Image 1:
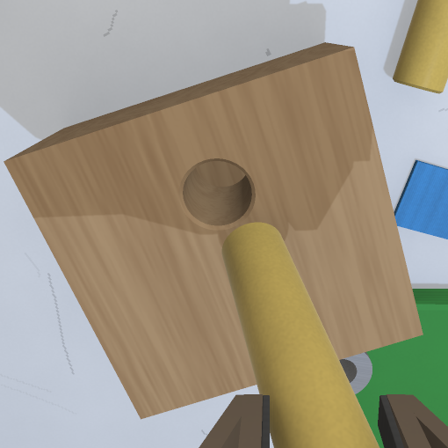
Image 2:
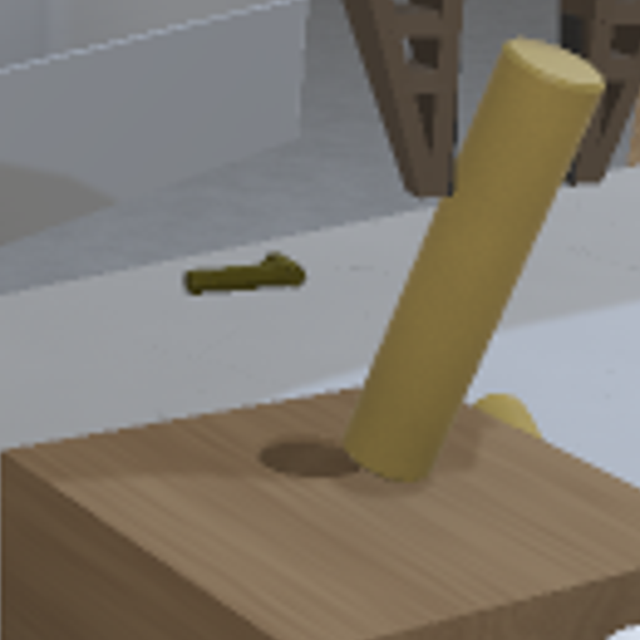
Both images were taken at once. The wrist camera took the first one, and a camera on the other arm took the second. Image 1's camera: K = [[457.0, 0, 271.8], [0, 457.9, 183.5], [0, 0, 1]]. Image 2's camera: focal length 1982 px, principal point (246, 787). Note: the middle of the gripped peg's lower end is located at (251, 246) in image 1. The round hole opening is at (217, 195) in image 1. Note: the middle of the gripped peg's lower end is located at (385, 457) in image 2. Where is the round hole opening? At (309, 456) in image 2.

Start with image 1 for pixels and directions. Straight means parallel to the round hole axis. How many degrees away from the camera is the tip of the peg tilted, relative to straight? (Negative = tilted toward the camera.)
-11.8°

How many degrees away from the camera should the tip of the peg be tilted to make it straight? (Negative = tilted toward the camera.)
11.8°

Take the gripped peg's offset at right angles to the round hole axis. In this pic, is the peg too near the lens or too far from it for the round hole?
Too far

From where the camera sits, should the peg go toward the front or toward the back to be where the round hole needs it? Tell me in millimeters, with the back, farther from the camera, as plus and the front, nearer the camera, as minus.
-11.7 mm

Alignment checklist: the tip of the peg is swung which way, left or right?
left

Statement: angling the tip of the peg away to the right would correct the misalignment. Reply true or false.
true

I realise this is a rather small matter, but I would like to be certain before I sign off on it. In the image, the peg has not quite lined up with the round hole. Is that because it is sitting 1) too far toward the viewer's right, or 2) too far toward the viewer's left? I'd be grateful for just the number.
1

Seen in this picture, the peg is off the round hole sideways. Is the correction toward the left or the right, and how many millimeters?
Toward the left, 9.1 mm

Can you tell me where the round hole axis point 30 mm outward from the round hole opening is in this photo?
(209, 250)

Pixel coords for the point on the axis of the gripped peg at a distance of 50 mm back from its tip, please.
(321, 436)

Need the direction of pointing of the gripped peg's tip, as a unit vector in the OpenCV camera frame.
[-0.26, -0.50, 0.82]

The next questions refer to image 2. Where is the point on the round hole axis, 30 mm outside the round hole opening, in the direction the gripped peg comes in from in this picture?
(325, 277)

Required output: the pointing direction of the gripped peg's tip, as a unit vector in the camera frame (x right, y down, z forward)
[-0.32, 0.73, 0.60]

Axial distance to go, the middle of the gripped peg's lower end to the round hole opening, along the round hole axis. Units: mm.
4.1 mm

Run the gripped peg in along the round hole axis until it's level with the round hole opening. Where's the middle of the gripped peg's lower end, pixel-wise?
(383, 481)

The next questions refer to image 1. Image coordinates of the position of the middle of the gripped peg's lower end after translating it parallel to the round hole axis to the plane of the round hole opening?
(251, 238)

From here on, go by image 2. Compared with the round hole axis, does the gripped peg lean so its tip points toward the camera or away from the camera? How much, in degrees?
Away, 7.3 degrees
